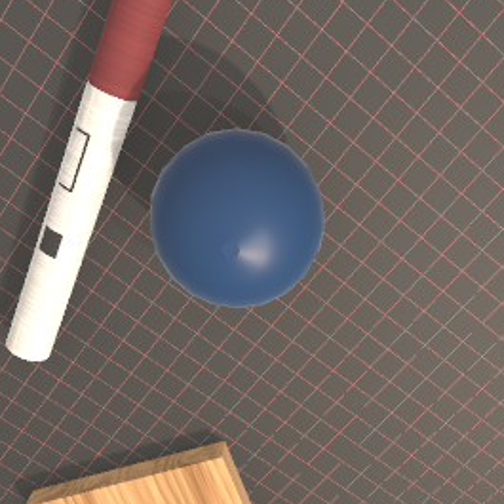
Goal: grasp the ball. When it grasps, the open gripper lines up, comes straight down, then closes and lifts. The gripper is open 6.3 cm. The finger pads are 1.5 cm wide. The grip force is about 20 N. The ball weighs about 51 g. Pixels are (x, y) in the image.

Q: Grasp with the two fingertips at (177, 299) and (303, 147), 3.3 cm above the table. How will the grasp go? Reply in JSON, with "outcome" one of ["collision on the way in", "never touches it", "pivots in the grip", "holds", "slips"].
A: {"outcome": "holds"}
